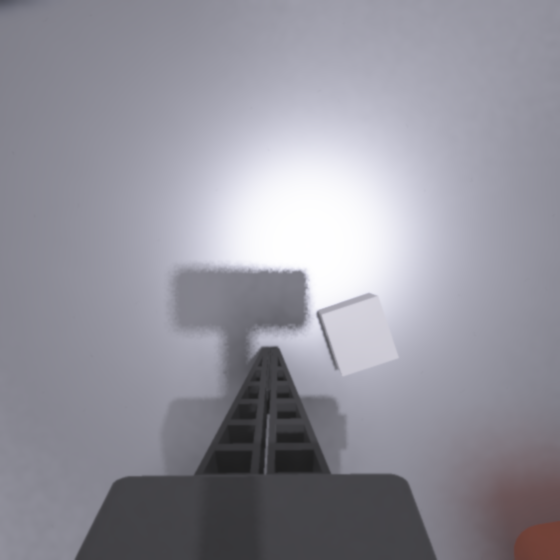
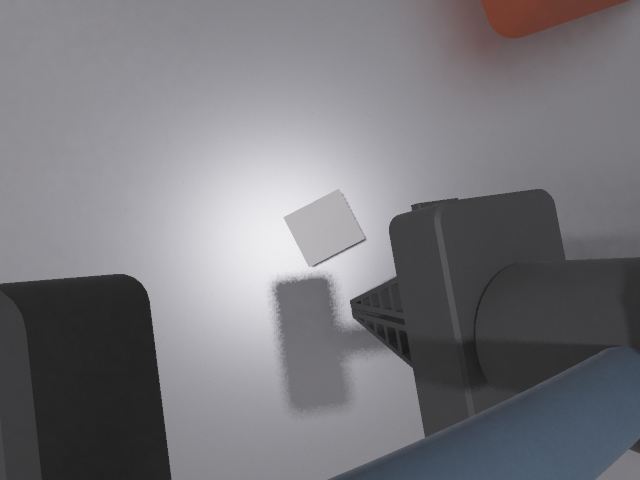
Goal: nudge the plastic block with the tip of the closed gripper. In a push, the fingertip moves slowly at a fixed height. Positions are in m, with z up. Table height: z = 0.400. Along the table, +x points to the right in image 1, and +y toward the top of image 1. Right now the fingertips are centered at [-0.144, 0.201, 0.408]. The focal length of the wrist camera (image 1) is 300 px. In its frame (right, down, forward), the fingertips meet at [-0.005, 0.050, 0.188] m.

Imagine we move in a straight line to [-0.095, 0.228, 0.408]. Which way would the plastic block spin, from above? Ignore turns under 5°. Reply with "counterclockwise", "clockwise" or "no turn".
clockwise
